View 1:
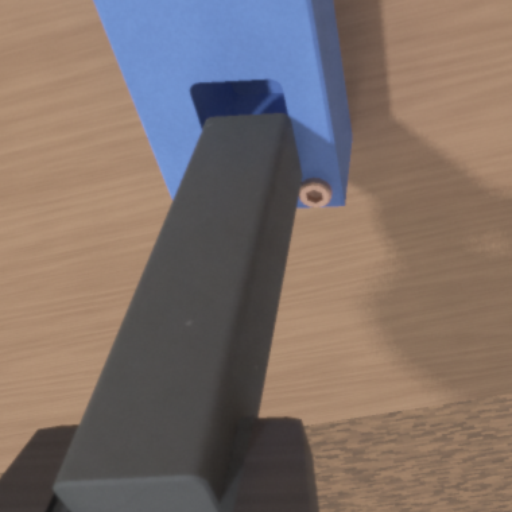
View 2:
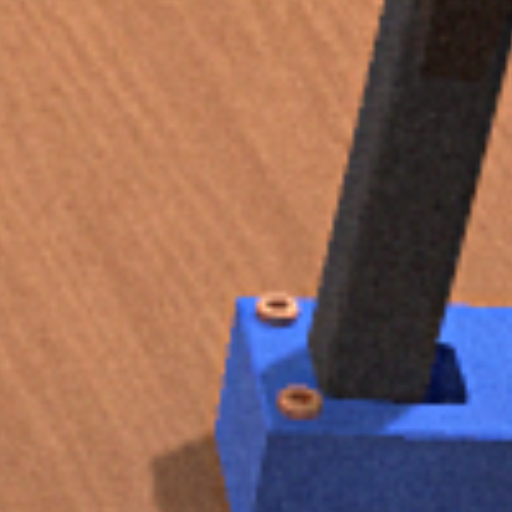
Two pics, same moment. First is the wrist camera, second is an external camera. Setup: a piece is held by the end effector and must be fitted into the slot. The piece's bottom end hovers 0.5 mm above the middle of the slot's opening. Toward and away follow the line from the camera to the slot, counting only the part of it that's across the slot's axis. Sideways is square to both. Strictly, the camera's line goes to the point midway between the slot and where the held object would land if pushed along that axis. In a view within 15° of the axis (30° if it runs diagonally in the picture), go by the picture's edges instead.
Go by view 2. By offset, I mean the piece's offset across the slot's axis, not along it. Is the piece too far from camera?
No
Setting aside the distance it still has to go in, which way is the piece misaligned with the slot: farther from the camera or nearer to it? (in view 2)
Nearer
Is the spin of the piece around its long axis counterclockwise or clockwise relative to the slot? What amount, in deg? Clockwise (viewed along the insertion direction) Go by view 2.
0°
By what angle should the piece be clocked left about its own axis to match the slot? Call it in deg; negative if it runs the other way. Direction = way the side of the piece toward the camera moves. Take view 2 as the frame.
0
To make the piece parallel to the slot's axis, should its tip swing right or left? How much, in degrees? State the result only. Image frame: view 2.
Right, 2°
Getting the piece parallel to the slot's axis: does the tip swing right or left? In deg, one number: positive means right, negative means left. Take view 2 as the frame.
2
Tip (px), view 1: (255, 149)
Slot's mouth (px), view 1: (244, 120)
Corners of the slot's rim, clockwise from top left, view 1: (186, 83), (280, 78), (297, 154), (211, 158)
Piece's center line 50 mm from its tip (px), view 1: (196, 355)
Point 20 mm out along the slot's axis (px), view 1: (222, 187)
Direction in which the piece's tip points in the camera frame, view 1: [-0.03, -0.63, 0.77]
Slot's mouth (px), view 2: (406, 372)
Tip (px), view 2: (364, 370)
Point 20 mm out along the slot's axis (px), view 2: (428, 263)
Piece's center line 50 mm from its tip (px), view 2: (430, 94)
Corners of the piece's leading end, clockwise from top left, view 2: (304, 336), (409, 343), (425, 405), (319, 398)
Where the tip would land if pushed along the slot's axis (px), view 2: (364, 373)
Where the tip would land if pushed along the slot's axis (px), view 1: (256, 148)
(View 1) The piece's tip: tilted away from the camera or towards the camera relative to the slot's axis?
Away
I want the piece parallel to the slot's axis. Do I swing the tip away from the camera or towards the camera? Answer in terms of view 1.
Towards
